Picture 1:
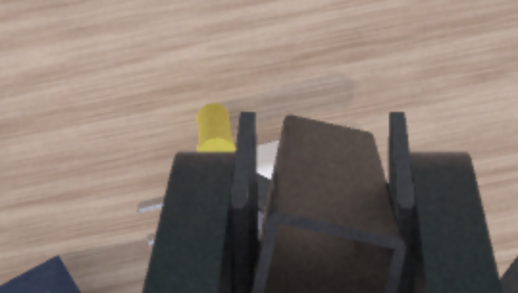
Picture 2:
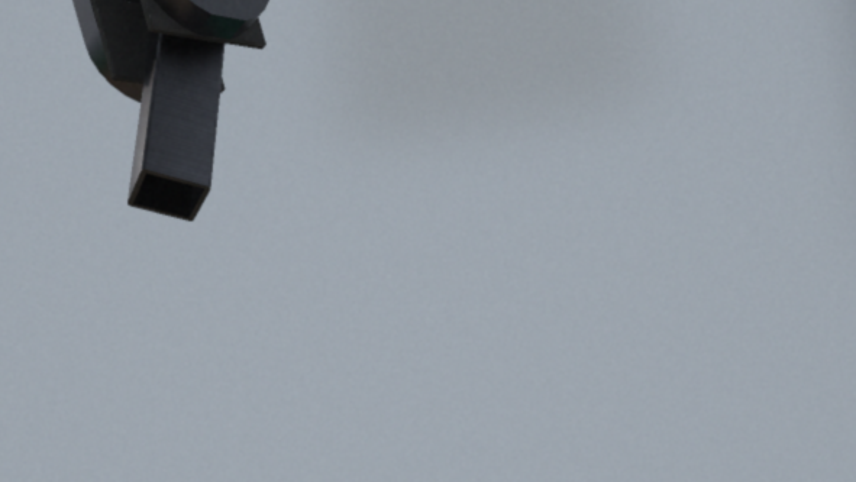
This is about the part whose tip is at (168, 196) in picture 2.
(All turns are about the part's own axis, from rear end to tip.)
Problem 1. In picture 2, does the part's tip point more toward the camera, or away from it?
toward

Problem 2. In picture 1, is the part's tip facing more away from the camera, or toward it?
away

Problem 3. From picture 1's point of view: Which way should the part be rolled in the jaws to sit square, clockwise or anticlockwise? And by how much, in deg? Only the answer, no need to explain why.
anticlockwise, 12°
